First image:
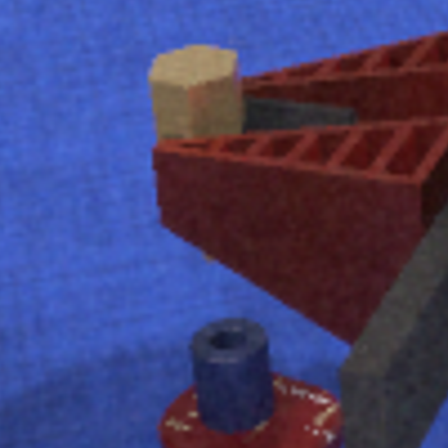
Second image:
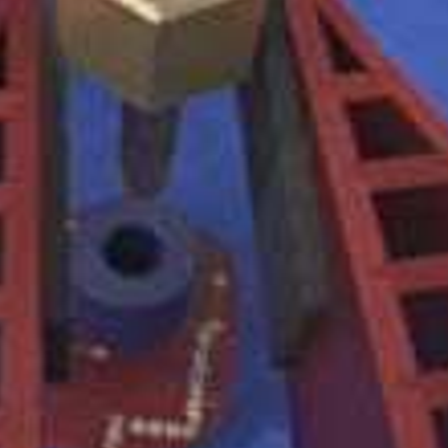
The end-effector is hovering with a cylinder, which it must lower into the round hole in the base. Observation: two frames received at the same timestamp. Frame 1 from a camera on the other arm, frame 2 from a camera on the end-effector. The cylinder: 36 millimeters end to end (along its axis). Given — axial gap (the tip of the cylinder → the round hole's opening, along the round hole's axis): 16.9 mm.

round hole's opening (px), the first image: [228, 338]
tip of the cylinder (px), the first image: [218, 255]
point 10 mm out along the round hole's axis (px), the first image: [221, 289]
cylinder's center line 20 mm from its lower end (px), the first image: [204, 151]
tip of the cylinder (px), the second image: [142, 177]
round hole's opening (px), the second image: [134, 249]
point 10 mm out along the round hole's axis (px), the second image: [139, 208]
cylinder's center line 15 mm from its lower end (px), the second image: [152, 92]
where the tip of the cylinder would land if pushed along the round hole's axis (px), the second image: [133, 251]
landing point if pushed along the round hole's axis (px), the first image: [228, 338]
